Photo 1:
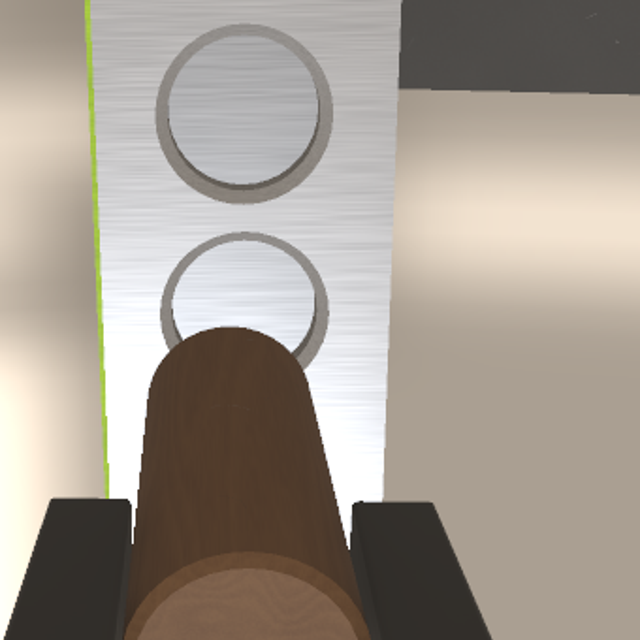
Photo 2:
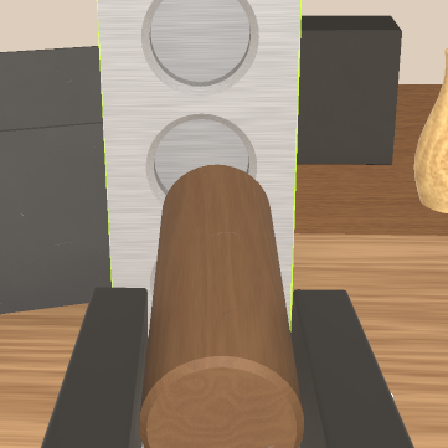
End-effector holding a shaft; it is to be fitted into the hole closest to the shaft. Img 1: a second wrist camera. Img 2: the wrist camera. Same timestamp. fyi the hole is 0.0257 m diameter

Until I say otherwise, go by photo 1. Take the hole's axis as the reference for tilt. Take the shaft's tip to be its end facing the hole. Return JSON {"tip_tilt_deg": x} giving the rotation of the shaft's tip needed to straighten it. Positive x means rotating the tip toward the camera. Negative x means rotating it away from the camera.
{"tip_tilt_deg": 2}
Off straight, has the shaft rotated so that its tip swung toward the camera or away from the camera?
Away from the camera
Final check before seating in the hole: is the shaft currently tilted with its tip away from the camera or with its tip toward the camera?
It is tilted with its tip 2° away from the camera.
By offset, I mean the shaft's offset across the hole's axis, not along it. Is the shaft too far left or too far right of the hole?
left
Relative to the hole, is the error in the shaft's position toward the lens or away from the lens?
Away from the lens
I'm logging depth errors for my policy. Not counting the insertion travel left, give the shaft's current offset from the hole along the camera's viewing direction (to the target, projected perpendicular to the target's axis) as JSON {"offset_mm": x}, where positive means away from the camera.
{"offset_mm": 1.9}
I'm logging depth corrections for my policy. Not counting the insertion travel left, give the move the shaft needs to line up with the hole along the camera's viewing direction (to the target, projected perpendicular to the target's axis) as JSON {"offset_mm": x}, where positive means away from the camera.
{"offset_mm": -1.9}
